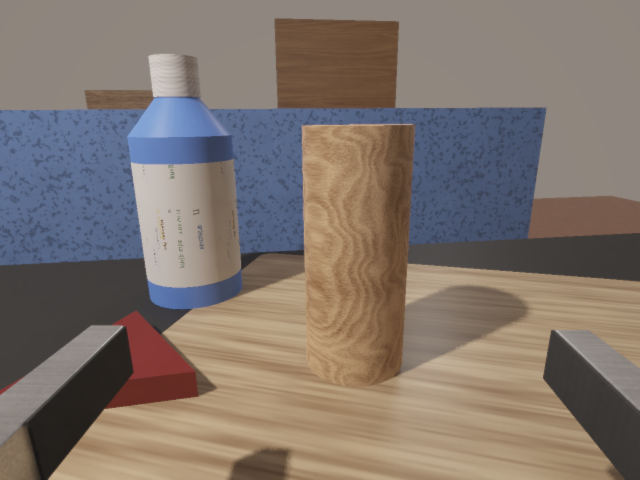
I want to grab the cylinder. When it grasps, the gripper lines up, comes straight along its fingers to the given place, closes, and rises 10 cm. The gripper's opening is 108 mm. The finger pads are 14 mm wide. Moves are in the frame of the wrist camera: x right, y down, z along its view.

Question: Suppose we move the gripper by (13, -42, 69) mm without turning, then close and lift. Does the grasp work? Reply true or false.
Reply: true

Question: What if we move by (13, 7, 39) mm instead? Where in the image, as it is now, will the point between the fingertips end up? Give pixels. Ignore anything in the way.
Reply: (367, 339)

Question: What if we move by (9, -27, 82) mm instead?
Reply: (348, 244)
